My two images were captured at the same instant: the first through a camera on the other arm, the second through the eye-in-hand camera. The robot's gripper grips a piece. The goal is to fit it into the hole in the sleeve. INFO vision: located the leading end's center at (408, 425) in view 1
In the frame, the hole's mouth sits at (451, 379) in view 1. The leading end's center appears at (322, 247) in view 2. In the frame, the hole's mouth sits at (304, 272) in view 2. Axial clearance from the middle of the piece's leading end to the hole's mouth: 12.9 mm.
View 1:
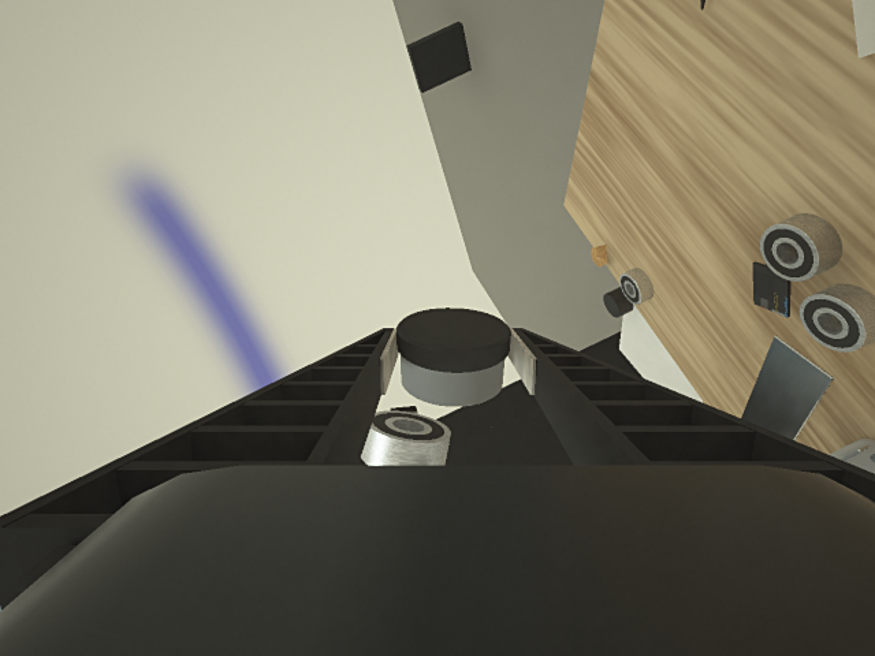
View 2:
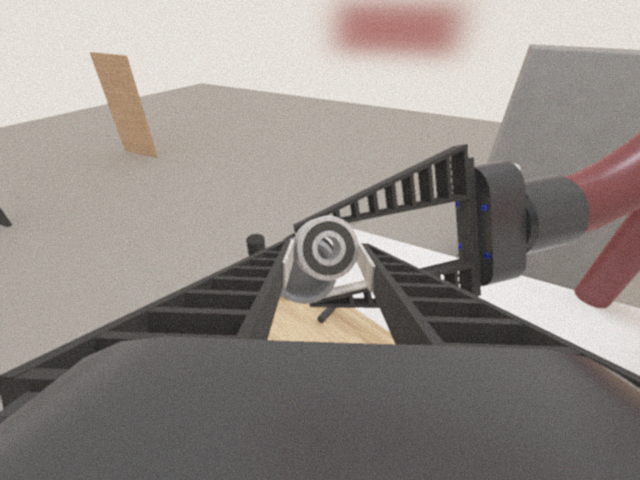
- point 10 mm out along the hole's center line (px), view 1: (450, 400)
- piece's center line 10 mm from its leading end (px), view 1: (404, 449)
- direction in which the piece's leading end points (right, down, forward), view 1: [0.18, -0.98, -0.10]
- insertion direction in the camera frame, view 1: [0.02, -0.93, -0.37]
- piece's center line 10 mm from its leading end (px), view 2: (327, 248)
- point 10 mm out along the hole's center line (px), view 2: (303, 278)
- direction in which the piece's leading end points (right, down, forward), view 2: [-0.25, 0.00, 0.97]
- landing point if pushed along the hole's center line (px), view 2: (322, 242)
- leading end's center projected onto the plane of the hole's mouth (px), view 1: (408, 397)
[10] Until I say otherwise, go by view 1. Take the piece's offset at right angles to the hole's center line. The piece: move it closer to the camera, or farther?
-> Farther
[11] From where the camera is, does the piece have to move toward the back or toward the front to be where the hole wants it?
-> back
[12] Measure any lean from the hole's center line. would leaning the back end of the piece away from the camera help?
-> yes
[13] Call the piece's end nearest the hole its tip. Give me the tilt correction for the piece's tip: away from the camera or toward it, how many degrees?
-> Toward the camera, 16.1°
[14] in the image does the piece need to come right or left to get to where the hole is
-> right
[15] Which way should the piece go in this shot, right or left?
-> It should go right.
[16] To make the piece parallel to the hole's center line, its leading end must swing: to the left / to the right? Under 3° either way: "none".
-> left
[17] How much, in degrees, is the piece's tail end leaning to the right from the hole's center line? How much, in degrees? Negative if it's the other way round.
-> -9.5
